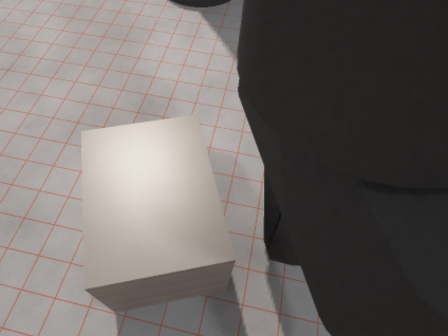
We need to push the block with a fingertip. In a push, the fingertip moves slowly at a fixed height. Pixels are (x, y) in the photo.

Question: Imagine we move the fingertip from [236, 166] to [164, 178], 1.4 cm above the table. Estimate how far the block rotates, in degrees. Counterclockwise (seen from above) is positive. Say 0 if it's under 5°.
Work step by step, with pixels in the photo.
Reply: In the photo, it goes mostly left.
The center of mass is at [156, 213]. Projected to the push's height, it's at [158, 224].
The push's line passes above the center of mass.
Pushing left, above the center of mass, turns it counterclockwise.
Answer: 17
